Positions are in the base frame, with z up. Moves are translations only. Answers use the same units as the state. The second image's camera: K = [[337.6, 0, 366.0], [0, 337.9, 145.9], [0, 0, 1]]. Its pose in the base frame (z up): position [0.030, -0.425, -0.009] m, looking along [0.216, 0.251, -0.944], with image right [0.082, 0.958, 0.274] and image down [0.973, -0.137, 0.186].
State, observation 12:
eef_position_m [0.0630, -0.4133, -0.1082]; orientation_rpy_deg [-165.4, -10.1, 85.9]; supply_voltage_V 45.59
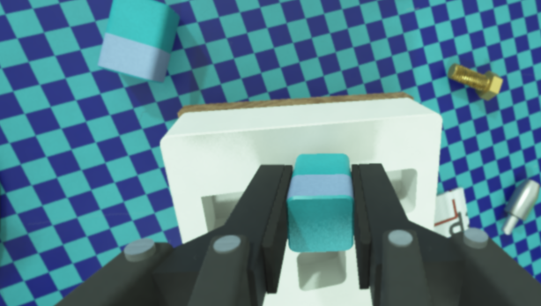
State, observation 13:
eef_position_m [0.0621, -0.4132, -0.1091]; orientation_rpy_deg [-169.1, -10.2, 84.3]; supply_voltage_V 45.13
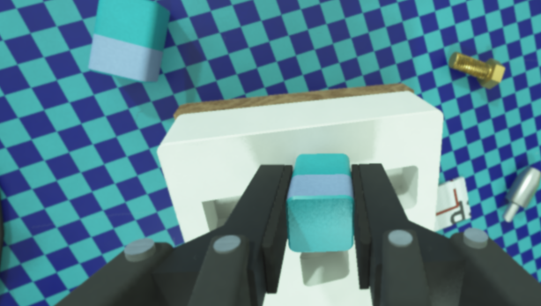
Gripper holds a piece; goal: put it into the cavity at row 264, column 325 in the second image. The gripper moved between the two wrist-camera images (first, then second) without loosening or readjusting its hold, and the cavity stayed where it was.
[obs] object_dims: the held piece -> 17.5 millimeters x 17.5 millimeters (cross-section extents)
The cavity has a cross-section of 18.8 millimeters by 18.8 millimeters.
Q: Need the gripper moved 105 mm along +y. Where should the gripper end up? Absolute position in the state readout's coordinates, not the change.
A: [0.0621, -0.3082, -0.1091]
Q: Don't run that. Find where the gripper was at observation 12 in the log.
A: [0.0630, -0.4133, -0.1082]
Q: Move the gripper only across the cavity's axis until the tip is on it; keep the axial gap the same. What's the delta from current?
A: [0.0392, -0.0017, -0.0089]
